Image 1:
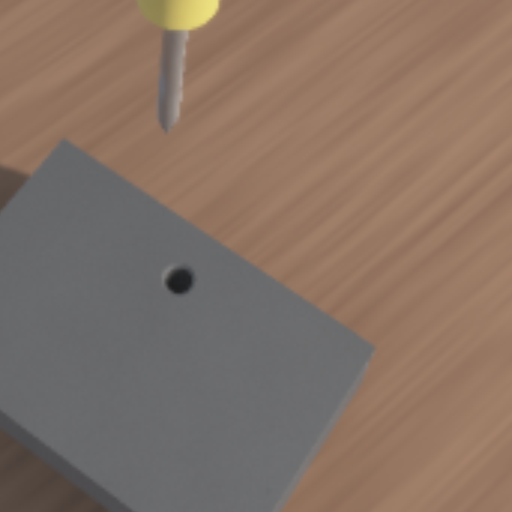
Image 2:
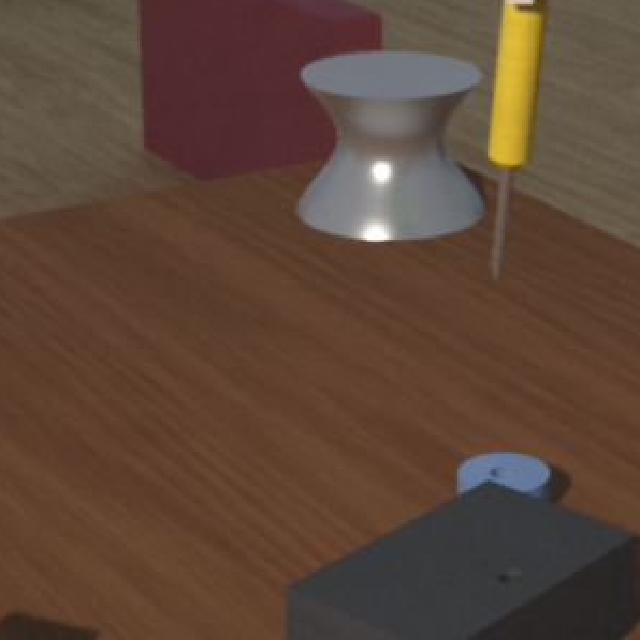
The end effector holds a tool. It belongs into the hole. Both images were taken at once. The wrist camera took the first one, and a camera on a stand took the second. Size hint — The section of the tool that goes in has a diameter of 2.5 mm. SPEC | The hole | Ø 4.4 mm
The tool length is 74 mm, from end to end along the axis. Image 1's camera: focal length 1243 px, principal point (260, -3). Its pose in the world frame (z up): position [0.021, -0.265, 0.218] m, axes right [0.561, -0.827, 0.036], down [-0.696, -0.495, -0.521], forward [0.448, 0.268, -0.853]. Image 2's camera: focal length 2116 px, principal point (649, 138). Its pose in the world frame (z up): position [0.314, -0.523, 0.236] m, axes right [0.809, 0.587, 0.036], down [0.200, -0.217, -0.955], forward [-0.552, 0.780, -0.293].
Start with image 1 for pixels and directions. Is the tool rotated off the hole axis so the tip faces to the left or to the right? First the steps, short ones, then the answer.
Tip at (166, 132)
20 mm back along its center line: (174, 33)
If it were straight, that would be at (160, 48)
The difference has a component of 14.9 px to the right
At about 9.8 px/mm, that's 14.9 / 9.8 = 1.5 mm
Its rear end leans asin(1.5 / 20) = 4° that way, so its tip points to the left
Answer: Left
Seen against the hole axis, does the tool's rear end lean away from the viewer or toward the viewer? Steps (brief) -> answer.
If it were straight, the tool would be seen about 25° from end-on
It's seen about 30° from end-on
Its rear end leans 30 - 25 = 5° away from the viewer, so its tip points toward the viewer
Answer: Away
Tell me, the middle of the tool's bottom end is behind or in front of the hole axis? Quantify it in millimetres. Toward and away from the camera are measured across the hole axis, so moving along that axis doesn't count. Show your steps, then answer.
Image 1: tip at (166, 132), hole at (178, 279)
Image 2: tip at (495, 281), hole at (511, 576)
Let g be the gap along the axis, d the offset away from image 1's camera, and s the offset to the right in image 1
s ≈ -0.3 mm
In image 1 it looks 16.6 mm out along the axis: 0.32 g + 0.95 d = 16.6
In image 2 it looks 56.3 mm out along the axis: 0.88 g + 0.01 d - 0.48 s = 56.3
Solving: g = 63.9 mm, d = -4.0 mm
Answer: In front, 4.0 mm
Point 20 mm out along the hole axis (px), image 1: (175, 235)
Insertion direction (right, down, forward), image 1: [-0.04, 0.52, 0.85]
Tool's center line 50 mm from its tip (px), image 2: (521, 39)
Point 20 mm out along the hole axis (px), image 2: (512, 487)
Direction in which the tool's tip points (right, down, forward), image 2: [-0.12, 0.93, 0.36]
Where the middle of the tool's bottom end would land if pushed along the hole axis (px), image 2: (490, 575)
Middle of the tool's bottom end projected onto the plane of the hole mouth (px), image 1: (178, 304)
